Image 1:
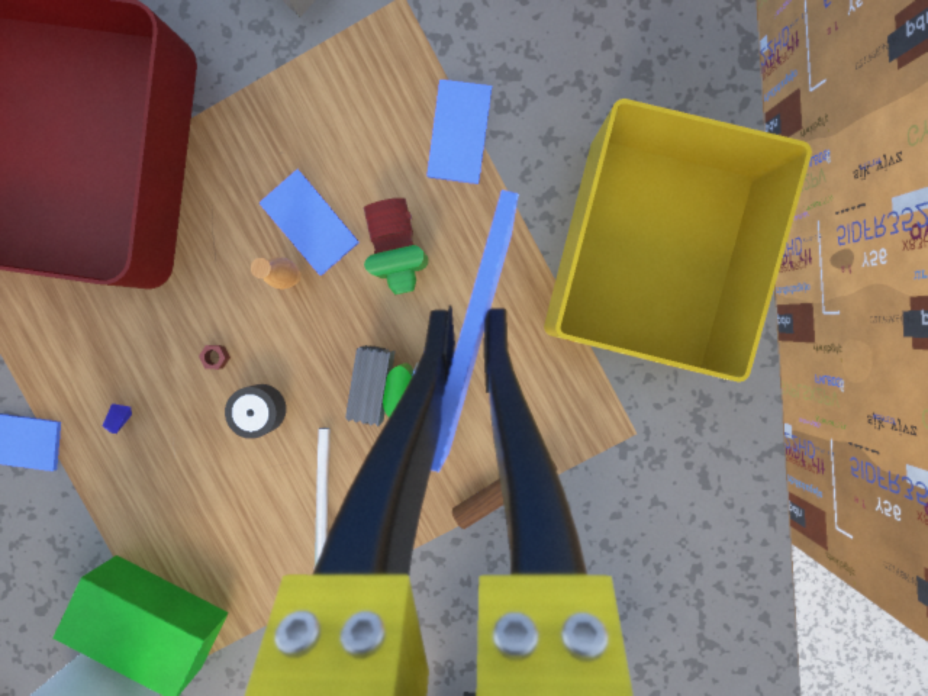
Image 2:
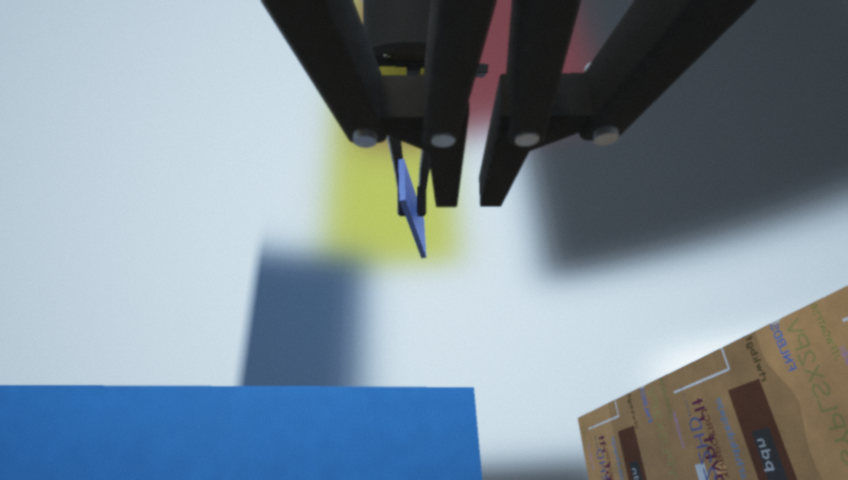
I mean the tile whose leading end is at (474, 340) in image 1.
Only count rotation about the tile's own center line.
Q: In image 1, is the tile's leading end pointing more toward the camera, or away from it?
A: Away
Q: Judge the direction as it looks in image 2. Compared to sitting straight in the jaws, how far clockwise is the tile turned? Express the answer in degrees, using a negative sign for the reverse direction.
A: -17
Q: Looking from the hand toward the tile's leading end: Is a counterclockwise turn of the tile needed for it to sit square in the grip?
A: Yes
